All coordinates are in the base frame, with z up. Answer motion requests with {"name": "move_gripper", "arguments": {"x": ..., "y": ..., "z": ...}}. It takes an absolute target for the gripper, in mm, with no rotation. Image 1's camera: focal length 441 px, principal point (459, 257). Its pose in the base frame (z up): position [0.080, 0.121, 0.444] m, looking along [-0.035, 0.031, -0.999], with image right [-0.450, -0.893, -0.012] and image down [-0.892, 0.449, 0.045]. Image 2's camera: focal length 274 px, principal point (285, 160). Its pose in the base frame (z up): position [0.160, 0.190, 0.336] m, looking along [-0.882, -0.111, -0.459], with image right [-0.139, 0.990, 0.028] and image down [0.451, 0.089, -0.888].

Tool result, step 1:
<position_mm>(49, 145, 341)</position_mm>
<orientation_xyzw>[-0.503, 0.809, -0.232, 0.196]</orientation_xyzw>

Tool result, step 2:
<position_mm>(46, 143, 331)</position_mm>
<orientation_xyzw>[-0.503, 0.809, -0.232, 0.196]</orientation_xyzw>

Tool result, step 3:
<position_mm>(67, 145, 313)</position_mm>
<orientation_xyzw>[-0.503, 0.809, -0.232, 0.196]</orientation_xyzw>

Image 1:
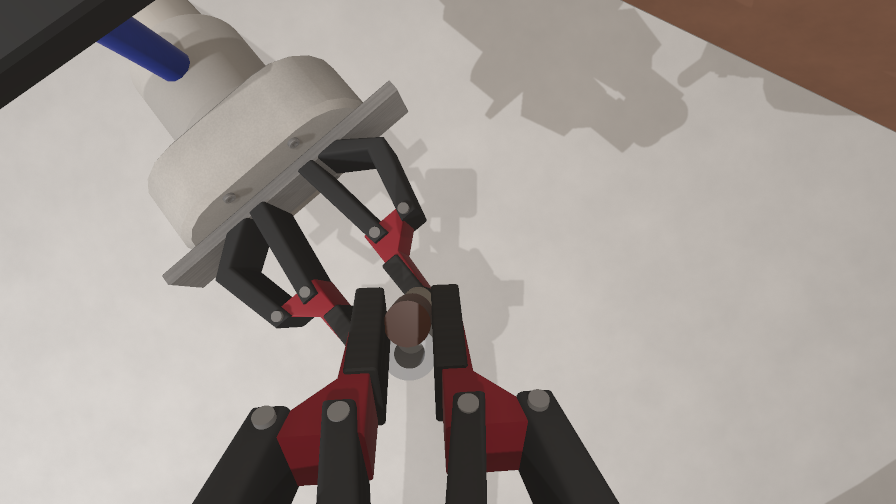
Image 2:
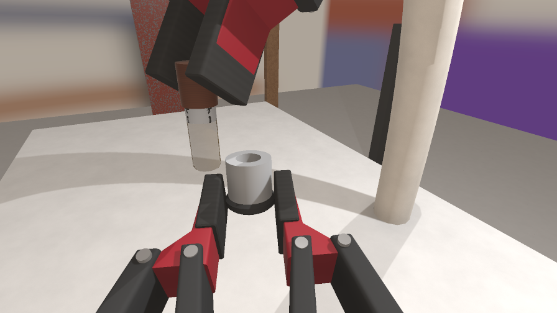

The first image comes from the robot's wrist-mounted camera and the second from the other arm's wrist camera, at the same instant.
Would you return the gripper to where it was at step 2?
{"name": "move_gripper", "arguments": {"x": 46, "y": 143, "z": 331}}
